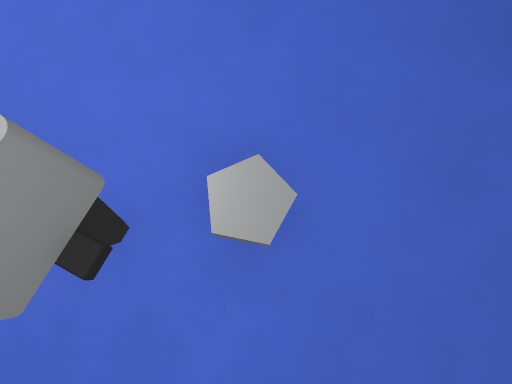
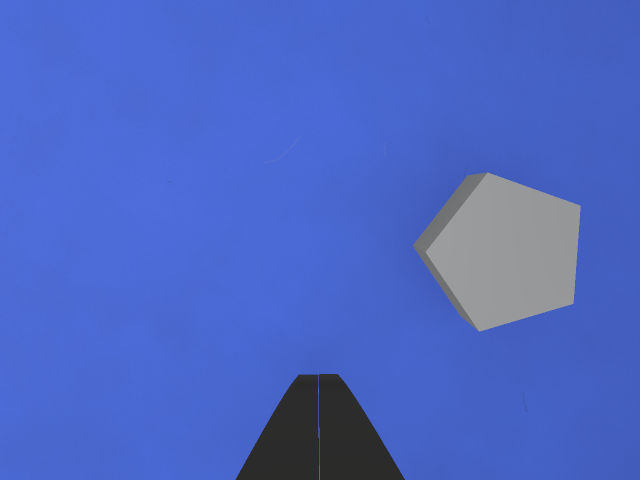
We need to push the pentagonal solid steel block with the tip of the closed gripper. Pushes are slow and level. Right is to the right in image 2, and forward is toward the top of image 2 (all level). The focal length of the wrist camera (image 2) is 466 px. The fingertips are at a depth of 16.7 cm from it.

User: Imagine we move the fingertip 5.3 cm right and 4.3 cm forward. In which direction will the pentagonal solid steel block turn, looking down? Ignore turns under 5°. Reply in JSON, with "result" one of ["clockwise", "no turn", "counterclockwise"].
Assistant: {"result": "no turn"}
